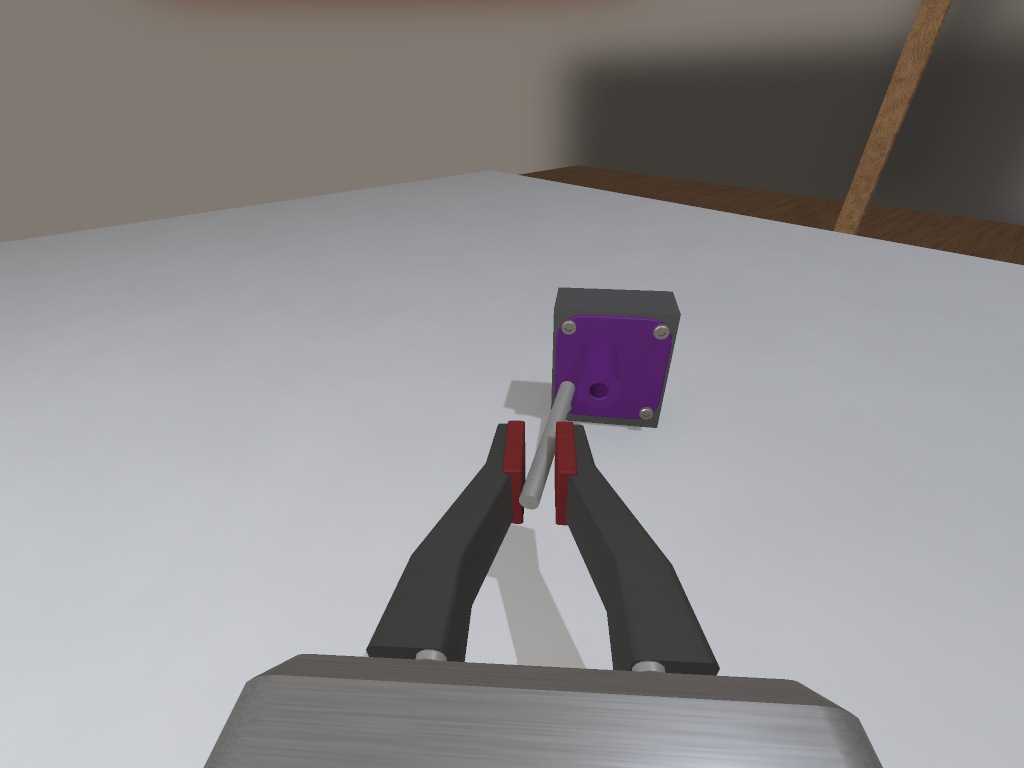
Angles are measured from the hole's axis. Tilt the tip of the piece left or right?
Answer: Left
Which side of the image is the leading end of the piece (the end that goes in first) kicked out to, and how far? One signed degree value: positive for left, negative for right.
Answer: -7°
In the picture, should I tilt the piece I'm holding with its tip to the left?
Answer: Yes
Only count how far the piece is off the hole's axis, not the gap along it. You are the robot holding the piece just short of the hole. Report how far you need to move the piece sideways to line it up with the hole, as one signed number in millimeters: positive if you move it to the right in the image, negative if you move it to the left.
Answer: +12.2 mm
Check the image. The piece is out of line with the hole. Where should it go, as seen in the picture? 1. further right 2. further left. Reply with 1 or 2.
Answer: 1
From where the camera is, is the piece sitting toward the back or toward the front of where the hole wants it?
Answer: front
